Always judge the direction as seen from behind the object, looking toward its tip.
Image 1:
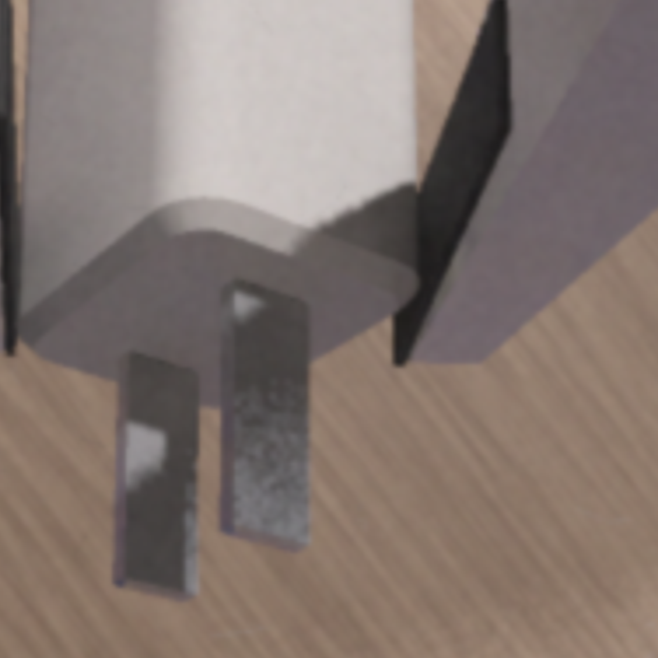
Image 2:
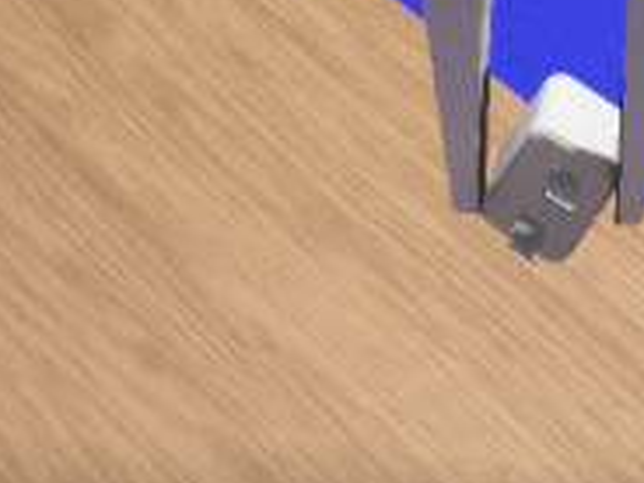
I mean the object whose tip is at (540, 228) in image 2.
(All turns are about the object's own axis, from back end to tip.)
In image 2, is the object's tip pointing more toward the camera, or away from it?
Toward
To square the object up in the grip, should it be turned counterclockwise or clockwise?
Clockwise
